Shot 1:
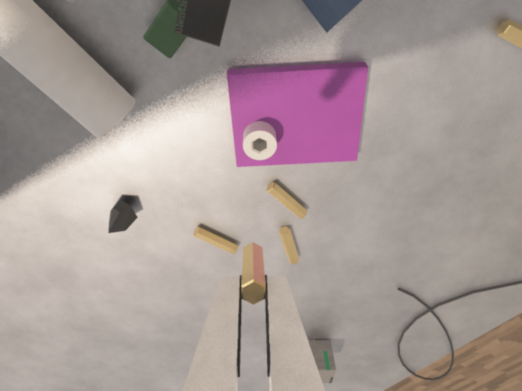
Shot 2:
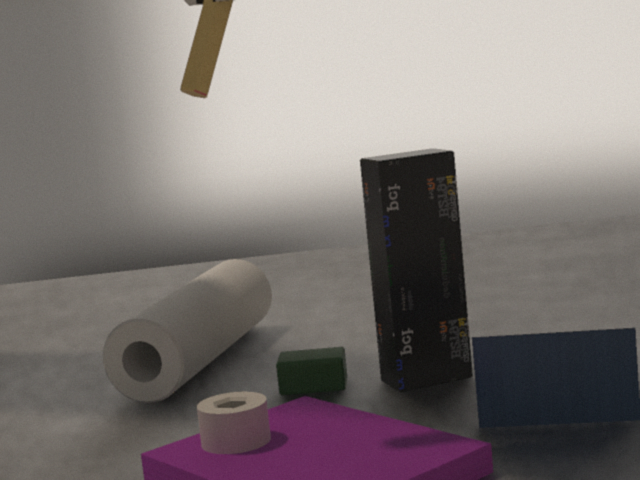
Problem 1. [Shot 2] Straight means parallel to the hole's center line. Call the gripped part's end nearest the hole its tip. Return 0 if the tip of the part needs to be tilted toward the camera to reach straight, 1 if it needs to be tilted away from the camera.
1
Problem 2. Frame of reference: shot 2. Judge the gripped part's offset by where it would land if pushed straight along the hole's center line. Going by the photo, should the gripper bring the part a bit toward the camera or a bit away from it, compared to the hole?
A bit toward the camera, 4.8 mm.
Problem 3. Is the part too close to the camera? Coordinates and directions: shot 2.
No.
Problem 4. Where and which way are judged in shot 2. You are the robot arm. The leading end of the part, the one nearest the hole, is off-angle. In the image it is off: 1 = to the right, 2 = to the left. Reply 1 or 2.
2
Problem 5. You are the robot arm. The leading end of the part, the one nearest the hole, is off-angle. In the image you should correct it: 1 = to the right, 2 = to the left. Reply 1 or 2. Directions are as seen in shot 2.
1
